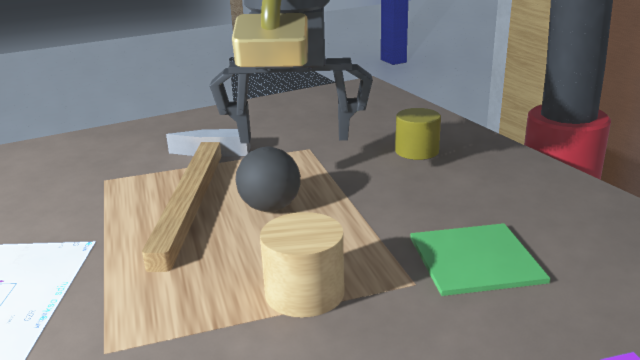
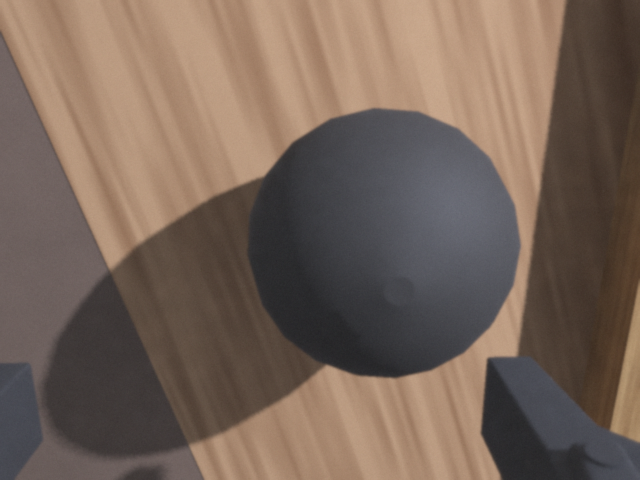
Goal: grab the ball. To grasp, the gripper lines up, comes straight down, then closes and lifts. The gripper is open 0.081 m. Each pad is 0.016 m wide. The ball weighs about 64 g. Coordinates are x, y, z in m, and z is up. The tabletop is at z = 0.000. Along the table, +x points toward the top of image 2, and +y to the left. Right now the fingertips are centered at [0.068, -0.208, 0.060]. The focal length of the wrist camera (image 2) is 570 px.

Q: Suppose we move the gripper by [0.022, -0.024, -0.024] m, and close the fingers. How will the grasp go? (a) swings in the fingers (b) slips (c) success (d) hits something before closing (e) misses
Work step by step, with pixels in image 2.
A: Open fingertips: [190, 248] and [573, 244]
Their height above the table: 0.036 m
Way in: clear.
The fingers overlap it by 0.022 m from their tips.
Width at the pads: 0.056 m
Once gripped, the pads press on it about 10° from head-on.
Weight: about 64 g
Center of mass: [380, 242], 0.002 m horizontally from the middle of where it's gripped
The pads can hold that.
Answer: c
